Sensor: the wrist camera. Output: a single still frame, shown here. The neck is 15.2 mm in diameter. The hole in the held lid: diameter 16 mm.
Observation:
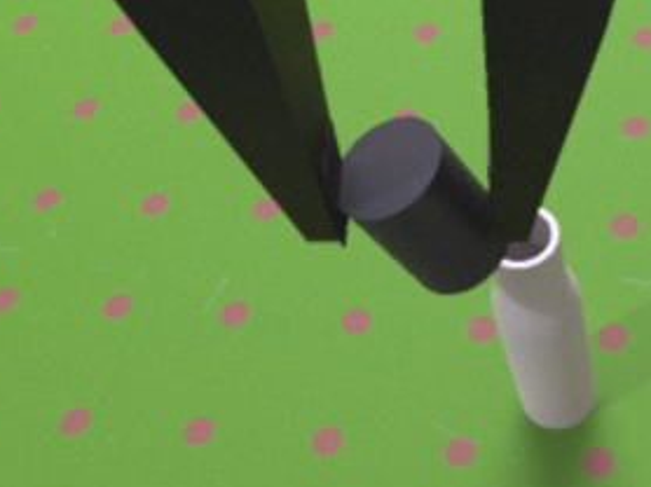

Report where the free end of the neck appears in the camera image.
(520, 235)
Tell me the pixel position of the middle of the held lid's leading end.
(462, 246)
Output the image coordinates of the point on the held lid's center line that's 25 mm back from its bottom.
(389, 170)
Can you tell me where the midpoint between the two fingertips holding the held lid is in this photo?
(420, 221)
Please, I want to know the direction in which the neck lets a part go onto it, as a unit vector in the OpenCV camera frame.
[0.10, 0.50, 0.86]
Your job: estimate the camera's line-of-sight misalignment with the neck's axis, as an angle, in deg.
34.0 degrees
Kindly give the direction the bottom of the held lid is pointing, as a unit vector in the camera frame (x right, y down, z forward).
[0.40, 0.46, 0.79]
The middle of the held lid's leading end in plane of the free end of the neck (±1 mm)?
no
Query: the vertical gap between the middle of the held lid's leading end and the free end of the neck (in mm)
14.1 mm
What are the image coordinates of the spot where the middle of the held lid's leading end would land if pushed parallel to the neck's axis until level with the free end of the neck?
(475, 285)
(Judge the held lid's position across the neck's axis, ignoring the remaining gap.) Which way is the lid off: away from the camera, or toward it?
toward
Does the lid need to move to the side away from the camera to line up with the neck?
Yes
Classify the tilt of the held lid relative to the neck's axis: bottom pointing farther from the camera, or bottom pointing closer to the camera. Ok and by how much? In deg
closer, 5.2 degrees
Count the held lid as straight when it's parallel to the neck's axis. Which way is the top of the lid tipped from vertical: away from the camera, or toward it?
away
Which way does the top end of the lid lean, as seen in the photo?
Left
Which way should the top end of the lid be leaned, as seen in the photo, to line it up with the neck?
Right
